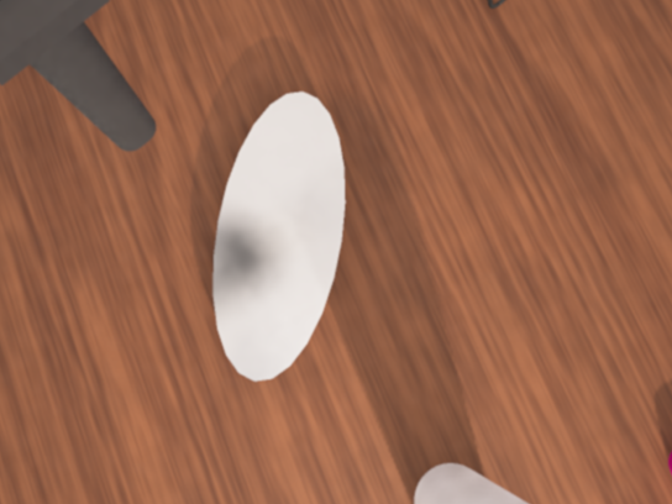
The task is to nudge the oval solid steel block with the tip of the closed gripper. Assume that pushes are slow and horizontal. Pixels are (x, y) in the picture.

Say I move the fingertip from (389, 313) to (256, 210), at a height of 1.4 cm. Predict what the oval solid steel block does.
It slides along with almost no turn.

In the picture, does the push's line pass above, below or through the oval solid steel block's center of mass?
Through it

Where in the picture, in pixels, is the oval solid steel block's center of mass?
(279, 233)

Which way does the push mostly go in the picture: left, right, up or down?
left
